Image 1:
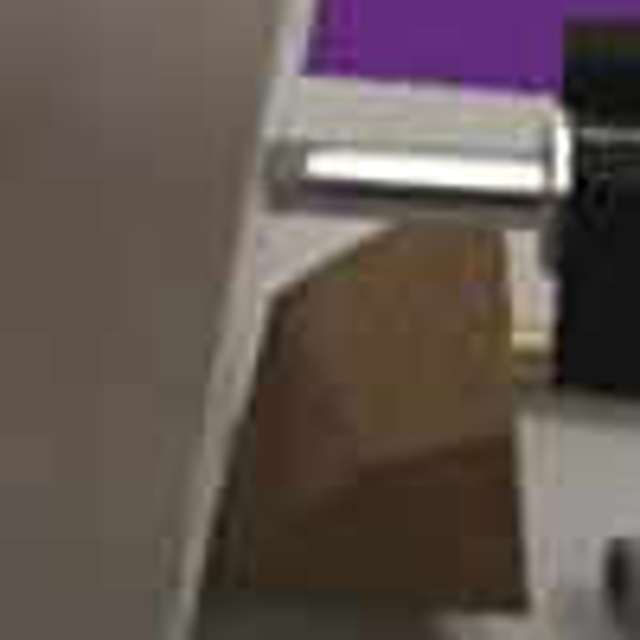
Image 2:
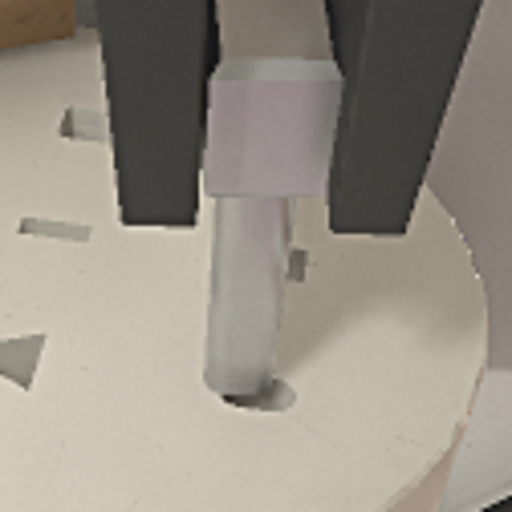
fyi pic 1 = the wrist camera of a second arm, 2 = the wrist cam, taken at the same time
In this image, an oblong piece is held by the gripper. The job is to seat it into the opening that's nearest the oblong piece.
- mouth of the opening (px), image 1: x=261, y=177
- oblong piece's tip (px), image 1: x=268, y=175
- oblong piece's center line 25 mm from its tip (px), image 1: x=538, y=192
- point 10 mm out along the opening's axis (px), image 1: x=368, y=198
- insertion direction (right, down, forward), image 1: [-0.98, -0.19, 0.05]
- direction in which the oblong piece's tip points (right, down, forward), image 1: [-0.99, -0.05, 0.09]
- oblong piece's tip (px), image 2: x=238, y=380
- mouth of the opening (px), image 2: x=257, y=392
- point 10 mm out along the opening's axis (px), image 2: x=269, y=310
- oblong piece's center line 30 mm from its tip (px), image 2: x=264, y=110
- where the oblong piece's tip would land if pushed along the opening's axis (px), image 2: x=237, y=384
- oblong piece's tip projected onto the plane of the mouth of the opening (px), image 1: x=263, y=174
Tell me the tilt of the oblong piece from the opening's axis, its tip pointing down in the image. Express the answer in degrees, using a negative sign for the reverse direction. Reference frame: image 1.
7
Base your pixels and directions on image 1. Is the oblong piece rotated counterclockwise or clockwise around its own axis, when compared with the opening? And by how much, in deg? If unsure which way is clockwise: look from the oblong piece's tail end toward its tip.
counterclockwise, 11 deg
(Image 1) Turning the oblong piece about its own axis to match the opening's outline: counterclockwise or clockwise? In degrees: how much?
clockwise, 11 deg
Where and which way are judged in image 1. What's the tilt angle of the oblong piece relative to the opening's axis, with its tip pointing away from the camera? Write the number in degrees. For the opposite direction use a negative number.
3
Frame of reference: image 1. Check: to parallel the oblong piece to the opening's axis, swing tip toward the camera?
yes
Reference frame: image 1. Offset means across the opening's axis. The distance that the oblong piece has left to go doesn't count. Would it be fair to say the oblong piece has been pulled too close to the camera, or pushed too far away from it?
pushed
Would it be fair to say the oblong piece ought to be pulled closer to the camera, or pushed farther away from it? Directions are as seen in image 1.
pulled
